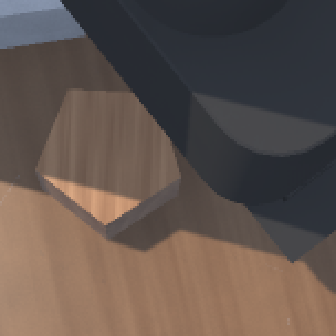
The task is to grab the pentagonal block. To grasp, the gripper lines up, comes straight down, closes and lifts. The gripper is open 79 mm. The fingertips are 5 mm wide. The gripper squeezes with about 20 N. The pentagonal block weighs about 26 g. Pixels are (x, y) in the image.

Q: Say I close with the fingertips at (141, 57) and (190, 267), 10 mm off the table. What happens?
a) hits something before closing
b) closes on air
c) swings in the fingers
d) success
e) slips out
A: d
